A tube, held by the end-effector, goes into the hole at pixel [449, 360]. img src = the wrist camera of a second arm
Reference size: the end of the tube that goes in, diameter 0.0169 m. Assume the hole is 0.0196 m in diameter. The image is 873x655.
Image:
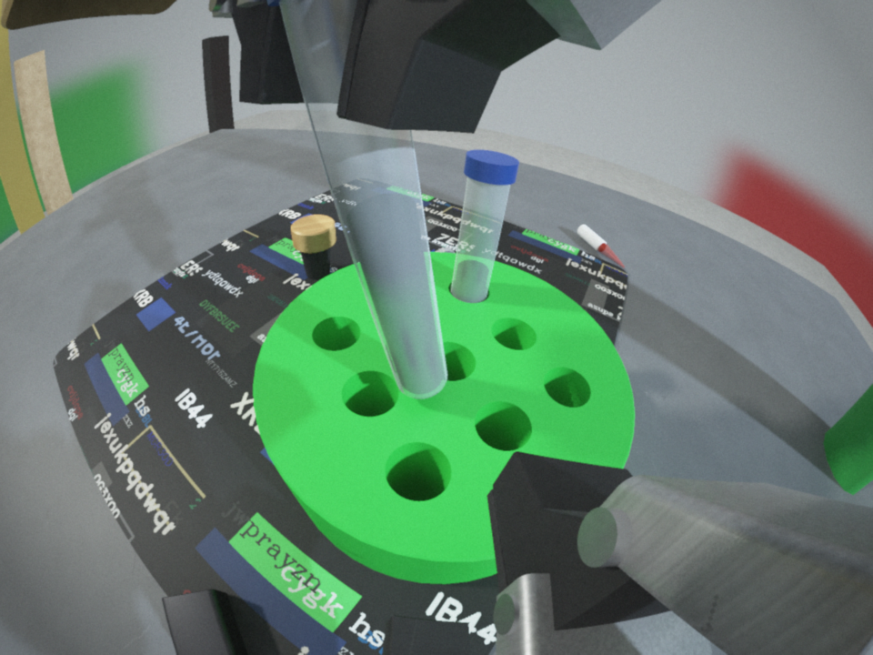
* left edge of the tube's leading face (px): (399, 376)
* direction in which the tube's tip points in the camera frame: [0.10, 0.64, 0.76]
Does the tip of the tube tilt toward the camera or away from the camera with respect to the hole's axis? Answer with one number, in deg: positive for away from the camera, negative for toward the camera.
9
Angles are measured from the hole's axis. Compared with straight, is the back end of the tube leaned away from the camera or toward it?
Toward the camera
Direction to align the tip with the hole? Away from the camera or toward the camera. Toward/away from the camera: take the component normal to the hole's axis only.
away
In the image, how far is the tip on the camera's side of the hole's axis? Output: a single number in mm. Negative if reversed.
15.2
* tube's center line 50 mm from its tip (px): (393, 261)
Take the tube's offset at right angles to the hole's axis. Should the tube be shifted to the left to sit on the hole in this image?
No
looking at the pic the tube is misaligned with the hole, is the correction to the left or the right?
to the right
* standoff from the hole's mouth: 6.1 mm
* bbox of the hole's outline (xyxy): [423, 341, 475, 381]
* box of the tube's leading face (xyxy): [399, 359, 444, 398]
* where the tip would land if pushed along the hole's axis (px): (420, 389)
